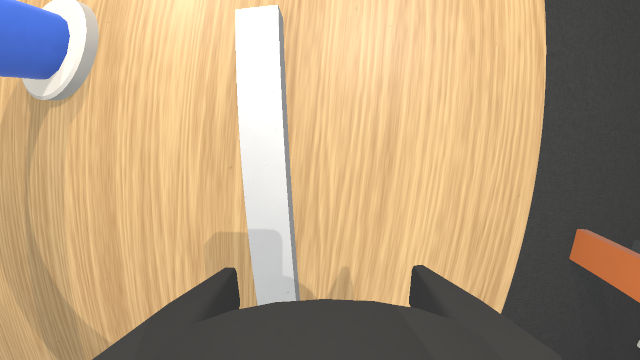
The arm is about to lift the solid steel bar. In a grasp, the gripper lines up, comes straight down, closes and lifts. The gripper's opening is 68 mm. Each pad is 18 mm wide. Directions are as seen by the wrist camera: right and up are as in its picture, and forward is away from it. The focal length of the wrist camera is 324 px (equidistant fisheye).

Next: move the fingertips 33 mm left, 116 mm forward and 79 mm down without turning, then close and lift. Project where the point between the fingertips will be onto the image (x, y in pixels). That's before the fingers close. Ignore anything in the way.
[281, 332]

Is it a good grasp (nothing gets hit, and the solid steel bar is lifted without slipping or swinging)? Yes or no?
No
